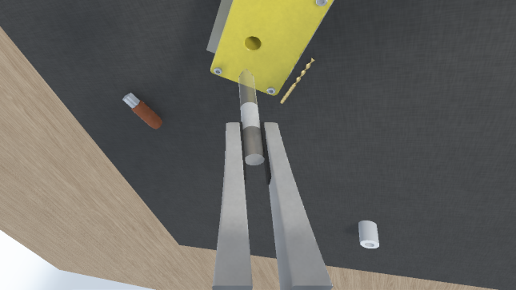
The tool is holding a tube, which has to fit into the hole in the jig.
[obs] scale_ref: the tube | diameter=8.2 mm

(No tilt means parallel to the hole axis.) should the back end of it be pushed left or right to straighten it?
left

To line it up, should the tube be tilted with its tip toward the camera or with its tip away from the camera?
Tilt it 2.2° with its tip toward the camera.

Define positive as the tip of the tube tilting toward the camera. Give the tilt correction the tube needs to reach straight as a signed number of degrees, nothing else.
2.2

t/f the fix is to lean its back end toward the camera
false
